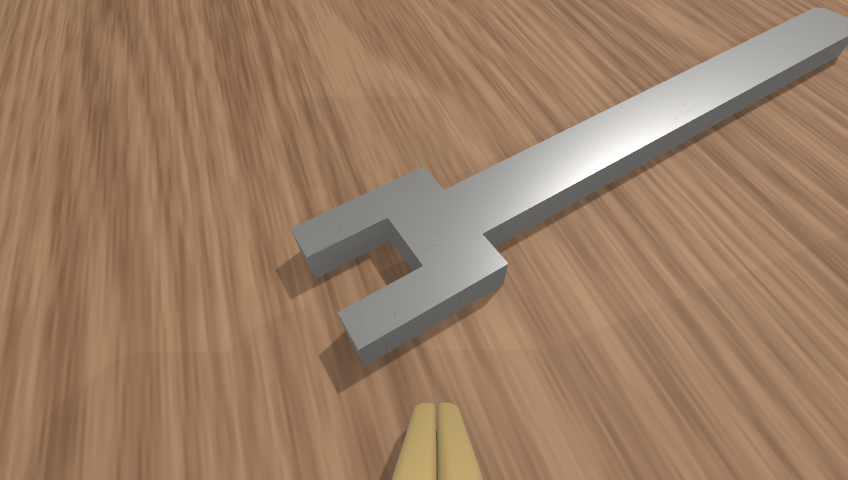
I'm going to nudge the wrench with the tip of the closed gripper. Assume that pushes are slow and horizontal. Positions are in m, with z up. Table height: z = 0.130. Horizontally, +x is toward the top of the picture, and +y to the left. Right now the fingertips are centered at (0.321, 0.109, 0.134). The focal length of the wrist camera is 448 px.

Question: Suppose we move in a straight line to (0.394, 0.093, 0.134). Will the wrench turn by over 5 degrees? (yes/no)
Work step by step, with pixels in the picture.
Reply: The push goes from (436, 415) to (481, 173).
In the picture, it goes mostly up.
The center of mass is at (610, 144).
The push's line passes left of the center of mass.
Pushing up, left of the center of mass, turns it clockwise.
Answer: yes
